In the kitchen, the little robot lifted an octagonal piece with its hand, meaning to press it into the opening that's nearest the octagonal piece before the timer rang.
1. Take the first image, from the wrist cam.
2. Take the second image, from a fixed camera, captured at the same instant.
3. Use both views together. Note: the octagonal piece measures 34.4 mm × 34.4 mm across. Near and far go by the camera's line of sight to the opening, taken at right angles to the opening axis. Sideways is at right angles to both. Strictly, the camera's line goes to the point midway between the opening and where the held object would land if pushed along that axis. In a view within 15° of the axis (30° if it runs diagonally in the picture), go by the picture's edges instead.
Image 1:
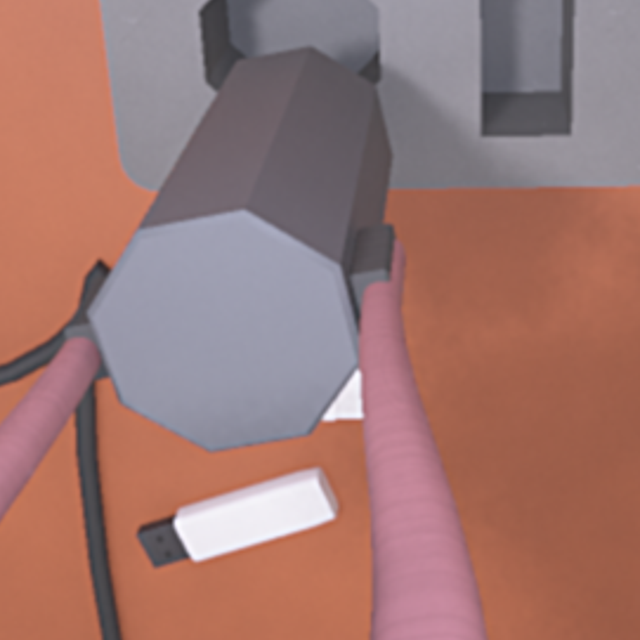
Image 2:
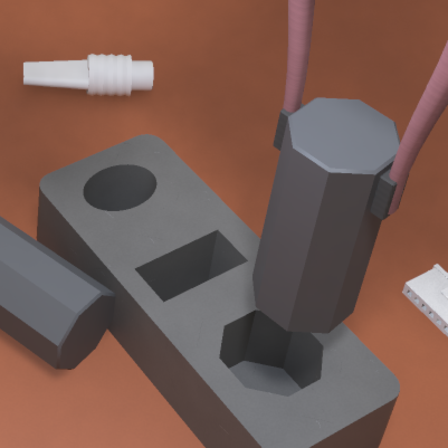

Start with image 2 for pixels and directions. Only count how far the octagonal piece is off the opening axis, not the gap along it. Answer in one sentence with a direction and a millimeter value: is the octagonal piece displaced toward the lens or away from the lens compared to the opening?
It is displaced 11.5 mm away from the lens.
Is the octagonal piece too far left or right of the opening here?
right
